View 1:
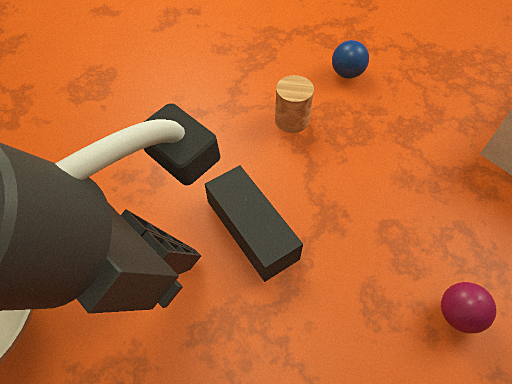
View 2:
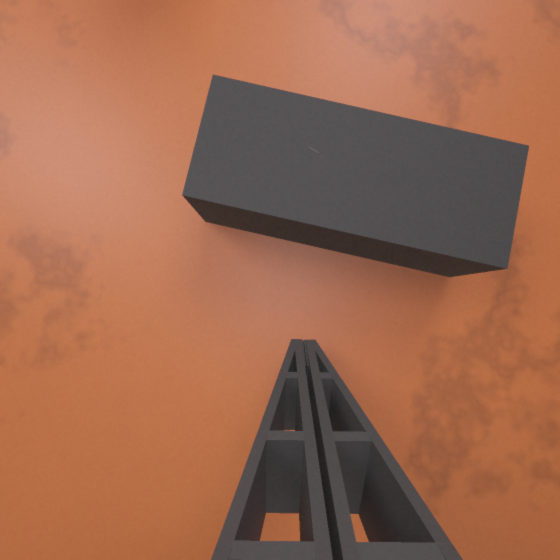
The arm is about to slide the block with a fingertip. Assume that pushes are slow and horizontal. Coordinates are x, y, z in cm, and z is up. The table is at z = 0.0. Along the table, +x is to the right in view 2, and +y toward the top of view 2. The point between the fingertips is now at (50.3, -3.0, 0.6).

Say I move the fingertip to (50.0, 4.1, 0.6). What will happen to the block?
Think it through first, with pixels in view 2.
The push goes from (302, 357) to (294, 168).
In view 2, it goes mostly up.
The center of mass is at (346, 188). Projected to the push's height, it's at (340, 197).
The push's line passes left of the center of mass.
Pushing up, left of the center of mass, turns it clockwise.
Answer: It slides, and turns clockwise by about 35° (seen from above).
